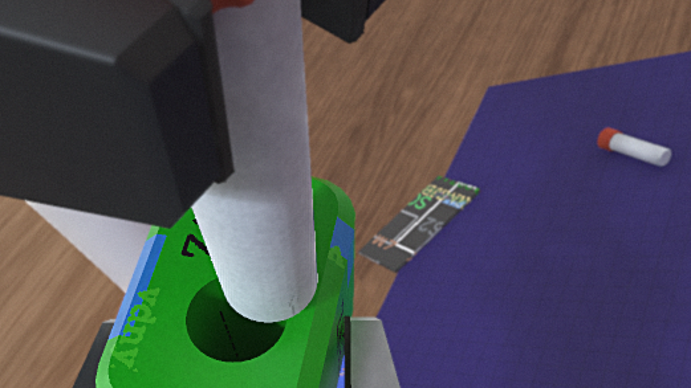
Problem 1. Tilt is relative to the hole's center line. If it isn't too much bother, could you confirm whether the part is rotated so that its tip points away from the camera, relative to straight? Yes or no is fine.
Yes
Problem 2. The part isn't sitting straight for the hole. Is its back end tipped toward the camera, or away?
Toward
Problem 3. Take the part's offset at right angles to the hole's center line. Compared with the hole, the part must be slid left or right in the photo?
Left
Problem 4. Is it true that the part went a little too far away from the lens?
Yes
